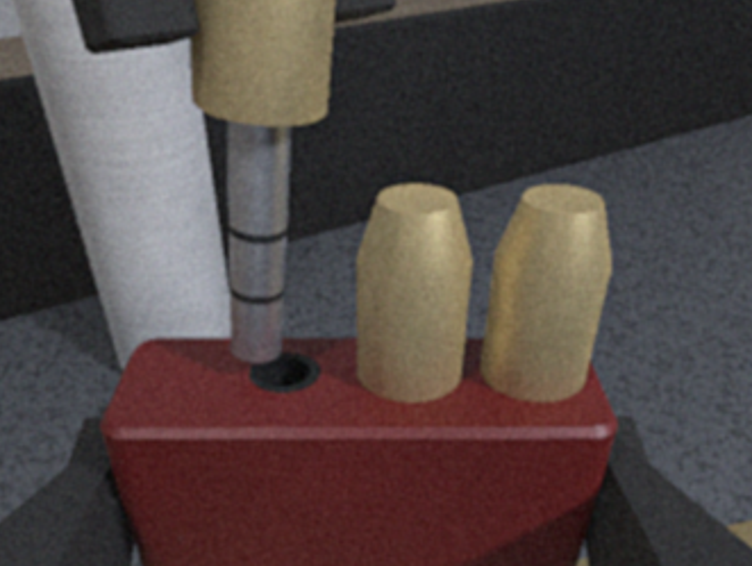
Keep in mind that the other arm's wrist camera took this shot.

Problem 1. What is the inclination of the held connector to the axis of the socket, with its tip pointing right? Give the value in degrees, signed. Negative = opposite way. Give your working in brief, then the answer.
Tip at (255, 354)
30 mm back along its center line: (260, 103)
If it were straight, that would be at (227, 99)
The difference has a component of 32.2 px right
At about 10.07 px/mm, that's 32.2 / 10.07 = 3.2 mm
Its tail end leans asin(3.2 / 30) = 6° that way, so its tip points left
=> -6
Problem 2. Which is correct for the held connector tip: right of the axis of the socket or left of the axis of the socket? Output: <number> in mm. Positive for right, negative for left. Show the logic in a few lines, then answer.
Tip at (255, 354), socket at (285, 372)
Gap along the axis ≈ 2.7 mm
Pushed straight in, it lands at (257, 372)
Its miss has a component of 27.2 px left
Scale that way ≈ 7.79 px/mm
Offset = 27.2 / 7.79 = 3.5 mm
=> -3.5
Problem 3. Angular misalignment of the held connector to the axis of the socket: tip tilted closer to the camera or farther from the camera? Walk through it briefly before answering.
If it were straight, the held connector would be seen about 58° from end-on
It's seen about 56° from end-on
Its tail end leans 58 - 56 = 2° closer to the camera, so its tip points farther from the camera
=> Farther
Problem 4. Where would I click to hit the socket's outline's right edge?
(310, 370)
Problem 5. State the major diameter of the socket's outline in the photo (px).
52
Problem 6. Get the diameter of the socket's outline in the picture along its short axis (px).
29
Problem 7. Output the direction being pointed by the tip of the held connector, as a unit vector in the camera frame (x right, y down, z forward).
[-0.12, 0.75, 0.65]
